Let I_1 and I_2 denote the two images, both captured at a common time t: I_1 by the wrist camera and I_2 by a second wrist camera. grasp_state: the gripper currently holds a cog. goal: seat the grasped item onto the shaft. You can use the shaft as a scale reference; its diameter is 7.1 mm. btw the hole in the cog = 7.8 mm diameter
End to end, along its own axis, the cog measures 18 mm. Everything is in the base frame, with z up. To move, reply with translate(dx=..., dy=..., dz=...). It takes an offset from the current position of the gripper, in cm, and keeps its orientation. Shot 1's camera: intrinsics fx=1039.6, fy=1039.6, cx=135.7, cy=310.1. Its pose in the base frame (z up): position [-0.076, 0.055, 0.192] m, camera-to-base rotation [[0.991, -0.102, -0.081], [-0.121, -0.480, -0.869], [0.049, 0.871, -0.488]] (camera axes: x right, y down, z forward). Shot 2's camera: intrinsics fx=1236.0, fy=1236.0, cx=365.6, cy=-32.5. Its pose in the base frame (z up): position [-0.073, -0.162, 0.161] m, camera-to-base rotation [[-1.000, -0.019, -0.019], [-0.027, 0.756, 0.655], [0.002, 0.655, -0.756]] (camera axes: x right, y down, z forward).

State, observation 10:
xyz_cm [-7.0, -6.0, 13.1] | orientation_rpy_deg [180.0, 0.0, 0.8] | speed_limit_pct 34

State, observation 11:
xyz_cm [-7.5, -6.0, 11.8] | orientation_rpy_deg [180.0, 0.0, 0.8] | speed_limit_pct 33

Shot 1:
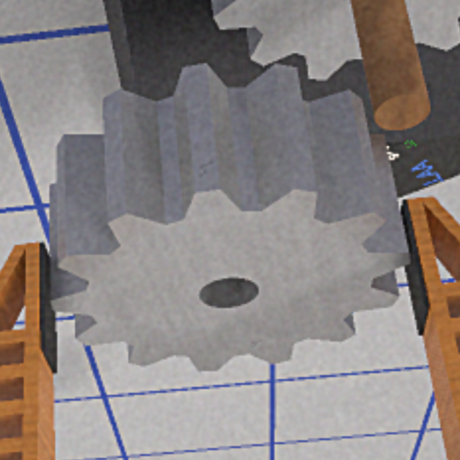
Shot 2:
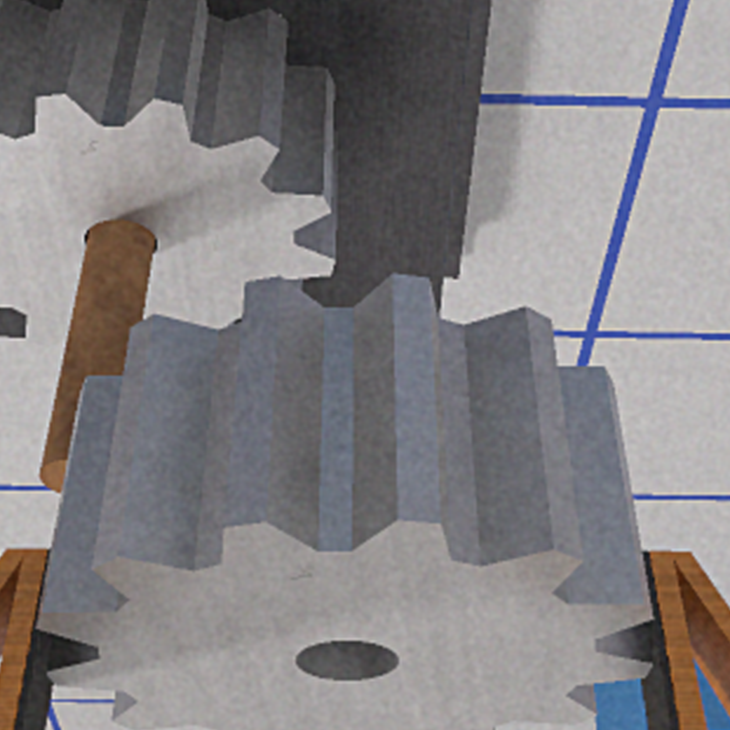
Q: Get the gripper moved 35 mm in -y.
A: translate(dx=0.0, dy=-3.5, dz=0.0)
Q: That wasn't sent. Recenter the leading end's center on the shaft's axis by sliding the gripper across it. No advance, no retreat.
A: translate(dx=2.4, dy=0.9, dz=0.0)
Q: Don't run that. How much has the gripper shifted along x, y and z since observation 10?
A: [-0.5, 0.0, -1.3]
